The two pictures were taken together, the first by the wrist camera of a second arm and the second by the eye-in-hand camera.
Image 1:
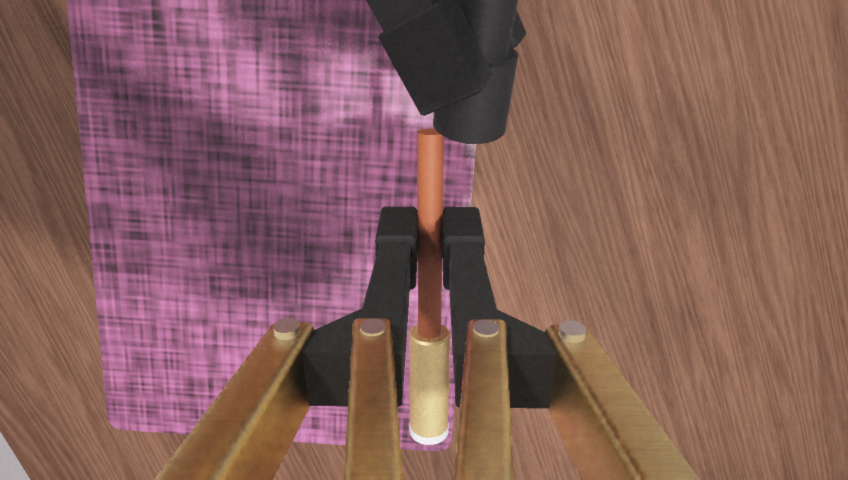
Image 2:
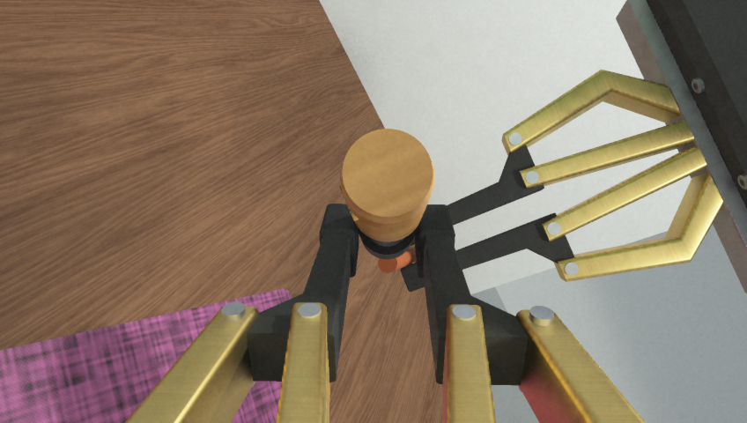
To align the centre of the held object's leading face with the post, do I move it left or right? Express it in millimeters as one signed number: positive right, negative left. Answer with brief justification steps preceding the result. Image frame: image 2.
Leading end at [387, 233], post at [387, 263]
Gap along the axis ≈ 2.4 mm
Pushed straight on, it lands at [388, 233]
Its miss has a component of 1.1 px right
Scale that way ≈ 2.88 px/mm
Offset = 1.1 / 2.88 = 0.4 mm
Final answer: -0.4
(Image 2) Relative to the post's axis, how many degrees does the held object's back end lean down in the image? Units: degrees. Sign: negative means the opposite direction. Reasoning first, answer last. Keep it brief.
Leading end at [387, 233]
50 mm back along its center line: [387, 205]
If it were straight, that would be at [339, 237]
The difference has a component of 32.5 px up in the image
At about 4.25 px/mm, that's 32.5 / 4.25 = 7.6 mm
Its back end leans asin(7.6 / 50) = 9° that way, so its leading end points down in the image
Final answer: -9
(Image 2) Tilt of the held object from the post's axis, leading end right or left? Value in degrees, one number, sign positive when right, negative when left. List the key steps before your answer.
Leading end at [387, 233]
50 mm back along its center line: [387, 205]
If it were straight, that would be at [339, 237]
The difference has a component of 45.7 px right
At about 4.09 px/mm, that's 45.7 / 4.09 = 11.2 mm
Its back end leans asin(11.2 / 50) = 13° that way, so its leading end points left
Final answer: -13
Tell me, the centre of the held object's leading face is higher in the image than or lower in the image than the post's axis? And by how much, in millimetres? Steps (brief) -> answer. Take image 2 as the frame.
Leading end at [387, 233], post at [387, 263]
Gap along the axis ≈ 2.4 mm
Pushed straight on, it lands at [388, 233]
Its miss has a component of 29.9 px up in the image
Scale that way ≈ 2.96 px/mm
Offset = 29.9 / 2.96 = 10.1 mm
Final answer: 10.1 mm higher
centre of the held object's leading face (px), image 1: [469, 126]
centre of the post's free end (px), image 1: [430, 131]
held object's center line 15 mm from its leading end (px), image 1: [476, 65]
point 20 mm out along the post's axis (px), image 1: [431, 46]
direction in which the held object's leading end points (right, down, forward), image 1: [-0.06, 0.76, 0.64]
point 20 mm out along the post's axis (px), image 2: [372, 268]
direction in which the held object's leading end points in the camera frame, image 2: [0.03, 0.18, 0.98]
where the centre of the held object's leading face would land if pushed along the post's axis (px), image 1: [468, 136]
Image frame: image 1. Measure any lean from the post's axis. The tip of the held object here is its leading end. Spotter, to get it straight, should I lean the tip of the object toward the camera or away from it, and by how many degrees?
Toward the camera, 15°
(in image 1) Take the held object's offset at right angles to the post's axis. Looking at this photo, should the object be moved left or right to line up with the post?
It should be moved left.
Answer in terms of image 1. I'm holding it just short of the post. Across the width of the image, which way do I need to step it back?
To the left.
